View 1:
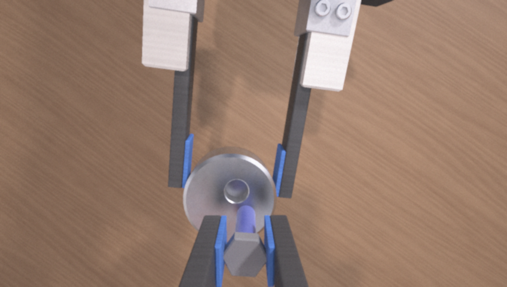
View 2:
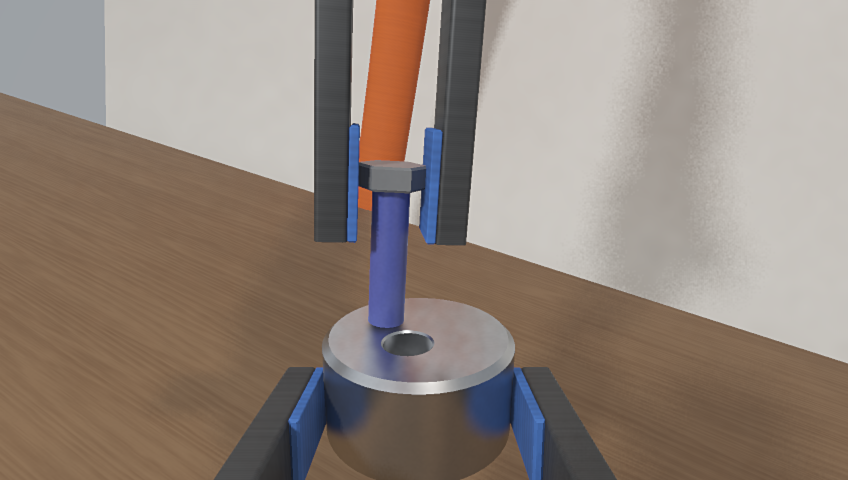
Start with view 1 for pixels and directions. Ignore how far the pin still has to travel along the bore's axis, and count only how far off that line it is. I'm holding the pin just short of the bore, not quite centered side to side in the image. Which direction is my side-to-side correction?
Leftward.
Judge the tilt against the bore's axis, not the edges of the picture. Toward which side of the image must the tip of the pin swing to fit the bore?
Left
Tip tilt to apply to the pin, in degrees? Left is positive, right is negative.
+3°
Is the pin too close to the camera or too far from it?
Too far
